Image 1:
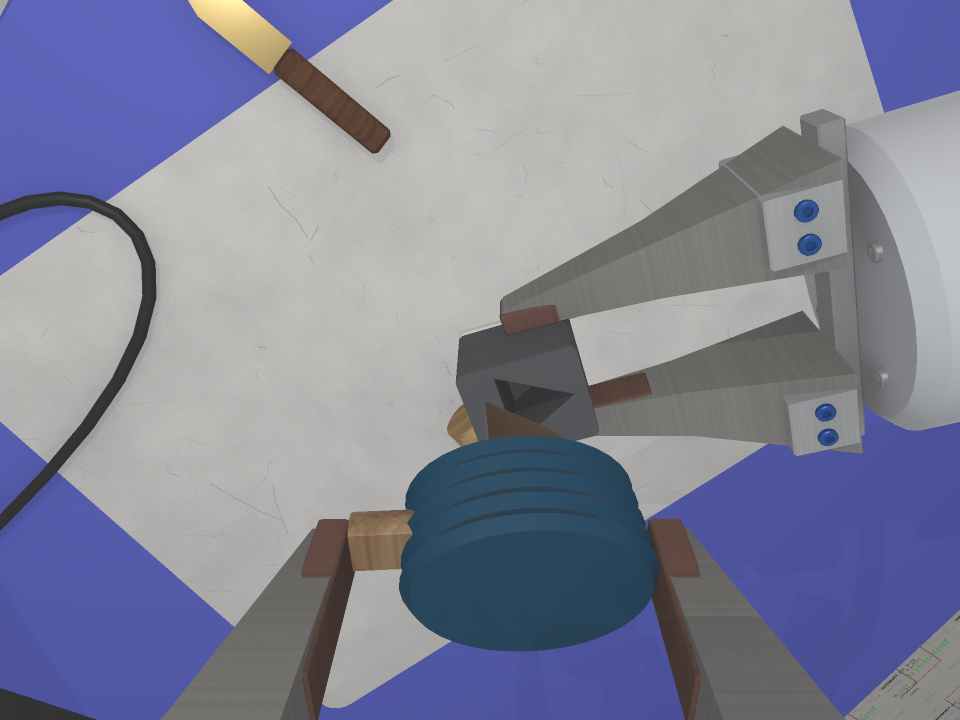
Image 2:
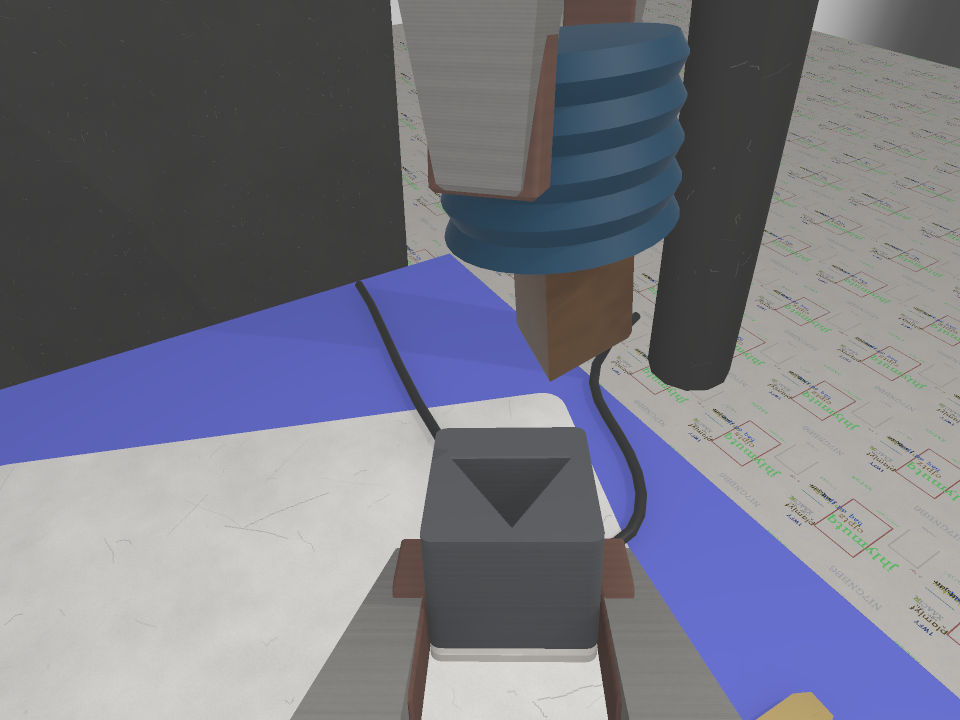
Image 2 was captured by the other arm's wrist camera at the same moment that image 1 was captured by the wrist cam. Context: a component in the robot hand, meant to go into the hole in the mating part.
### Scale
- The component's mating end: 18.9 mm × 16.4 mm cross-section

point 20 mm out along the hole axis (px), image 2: (509, 373)
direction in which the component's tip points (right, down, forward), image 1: [-0.04, -0.51, 0.86]
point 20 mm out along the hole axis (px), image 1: (533, 454)
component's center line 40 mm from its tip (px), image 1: (529, 574)

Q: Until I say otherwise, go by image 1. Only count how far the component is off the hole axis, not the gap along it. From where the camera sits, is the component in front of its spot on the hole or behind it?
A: in front

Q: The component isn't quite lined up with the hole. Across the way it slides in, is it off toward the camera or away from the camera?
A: toward
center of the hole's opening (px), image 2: (511, 477)

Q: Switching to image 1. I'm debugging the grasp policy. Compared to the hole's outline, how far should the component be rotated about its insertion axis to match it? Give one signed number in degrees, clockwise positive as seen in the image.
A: -17°

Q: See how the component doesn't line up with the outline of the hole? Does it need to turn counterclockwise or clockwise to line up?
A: counterclockwise
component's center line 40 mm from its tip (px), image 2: (560, 74)

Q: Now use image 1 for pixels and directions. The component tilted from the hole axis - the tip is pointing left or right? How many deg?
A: left, 3°
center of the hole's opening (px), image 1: (528, 407)
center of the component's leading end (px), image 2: (565, 348)
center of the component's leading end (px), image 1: (510, 434)
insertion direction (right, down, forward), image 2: [0.03, 0.89, 0.45]
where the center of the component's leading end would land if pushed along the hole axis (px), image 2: (562, 467)
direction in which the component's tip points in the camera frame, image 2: [0.08, 0.87, 0.49]
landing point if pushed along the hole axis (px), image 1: (507, 381)
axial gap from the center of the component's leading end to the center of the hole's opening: 22.7 mm

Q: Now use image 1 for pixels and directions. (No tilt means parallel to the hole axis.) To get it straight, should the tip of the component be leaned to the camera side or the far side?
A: Lean it 2° to the far side.

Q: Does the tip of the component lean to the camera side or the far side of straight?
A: It leans to the camera side, by 2°.

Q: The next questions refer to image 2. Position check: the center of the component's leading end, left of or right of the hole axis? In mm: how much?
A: right, 8.7 mm

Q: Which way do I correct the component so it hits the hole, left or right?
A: left
